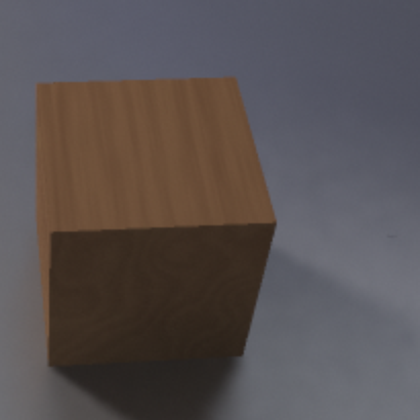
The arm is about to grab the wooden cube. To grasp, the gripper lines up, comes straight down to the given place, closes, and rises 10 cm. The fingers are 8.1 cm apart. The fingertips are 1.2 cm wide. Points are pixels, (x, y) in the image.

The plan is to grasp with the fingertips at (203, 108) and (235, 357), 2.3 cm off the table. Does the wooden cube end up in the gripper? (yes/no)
yes
